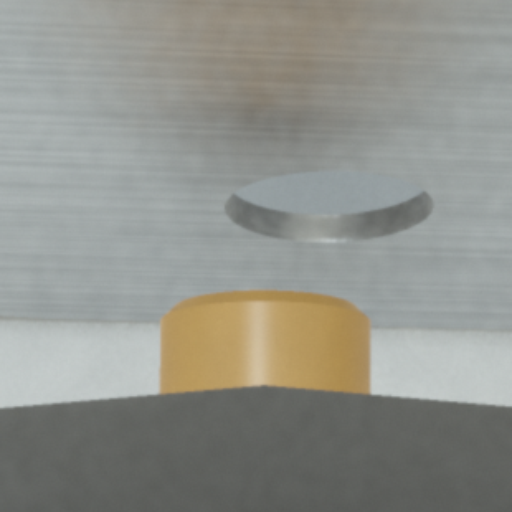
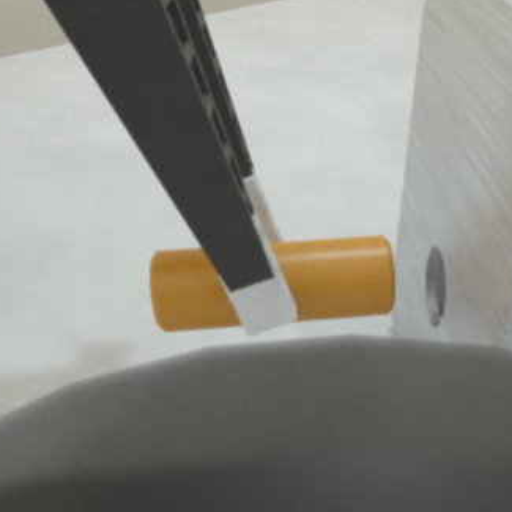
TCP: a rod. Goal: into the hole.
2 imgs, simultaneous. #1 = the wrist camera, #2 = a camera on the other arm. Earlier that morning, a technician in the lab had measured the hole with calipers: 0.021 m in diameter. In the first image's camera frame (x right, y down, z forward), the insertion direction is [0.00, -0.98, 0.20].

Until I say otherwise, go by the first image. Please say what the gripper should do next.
Tilt the rod's tail end 4° towards the camera, pivoting on its tip. Move the rod 6.3 mm right and 0.8 mm away from the camera. Then slide it straight in.
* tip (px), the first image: (265, 309)
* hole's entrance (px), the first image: (328, 209)
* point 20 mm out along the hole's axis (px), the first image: (330, 403)
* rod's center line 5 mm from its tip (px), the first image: (265, 359)
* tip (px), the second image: (389, 274)
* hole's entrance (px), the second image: (434, 287)
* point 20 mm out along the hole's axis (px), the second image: (357, 288)
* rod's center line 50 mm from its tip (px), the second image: (195, 289)
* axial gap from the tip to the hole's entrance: 10.7 mm
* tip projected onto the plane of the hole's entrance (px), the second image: (429, 274)
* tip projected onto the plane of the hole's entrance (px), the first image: (265, 206)
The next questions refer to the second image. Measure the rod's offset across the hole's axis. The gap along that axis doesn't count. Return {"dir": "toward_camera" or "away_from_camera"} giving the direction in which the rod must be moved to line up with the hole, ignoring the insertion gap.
{"dir": "toward_camera"}
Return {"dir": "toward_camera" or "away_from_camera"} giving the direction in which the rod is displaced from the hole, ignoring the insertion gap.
{"dir": "away_from_camera"}
